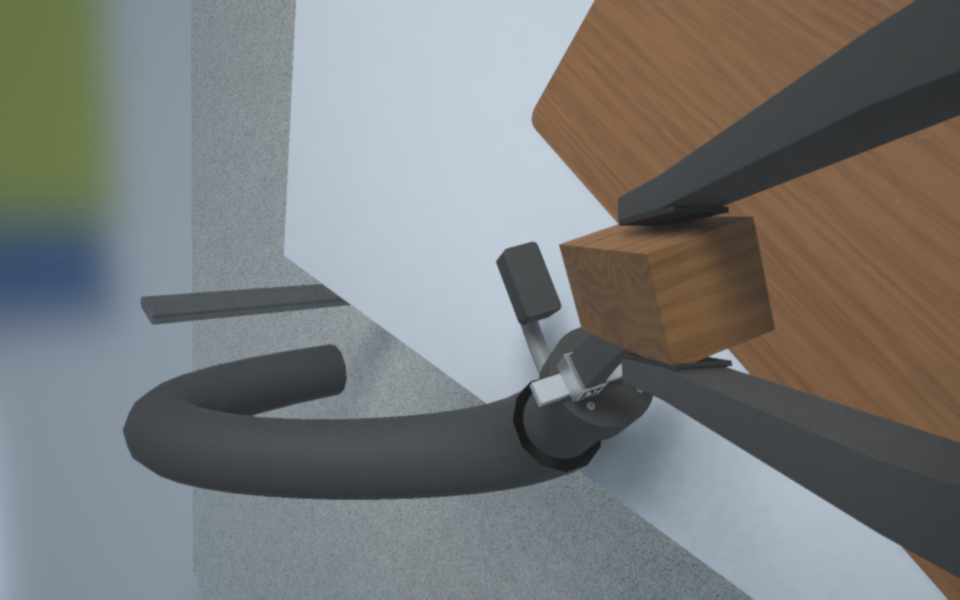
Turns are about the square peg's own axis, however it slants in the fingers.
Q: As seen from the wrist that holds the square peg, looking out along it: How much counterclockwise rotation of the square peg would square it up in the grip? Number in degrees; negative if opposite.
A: -17

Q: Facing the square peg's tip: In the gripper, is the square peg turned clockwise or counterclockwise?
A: Clockwise

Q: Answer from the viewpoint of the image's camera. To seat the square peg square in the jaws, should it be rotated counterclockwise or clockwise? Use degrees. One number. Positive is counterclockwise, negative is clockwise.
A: -17

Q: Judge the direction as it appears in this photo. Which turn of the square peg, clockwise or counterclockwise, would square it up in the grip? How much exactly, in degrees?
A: Clockwise, 17°
